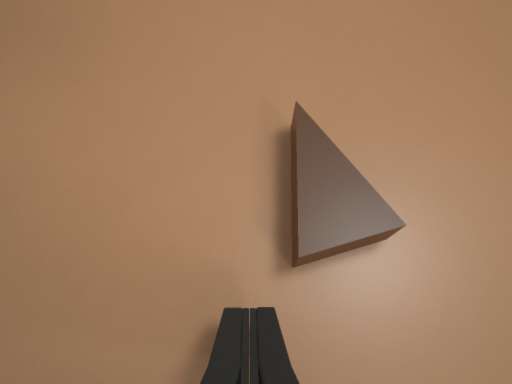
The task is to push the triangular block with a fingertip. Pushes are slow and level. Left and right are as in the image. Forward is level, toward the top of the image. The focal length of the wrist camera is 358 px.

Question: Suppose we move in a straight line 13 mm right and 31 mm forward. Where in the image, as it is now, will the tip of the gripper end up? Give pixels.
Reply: [294, 228]

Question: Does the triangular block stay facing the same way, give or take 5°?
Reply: No.
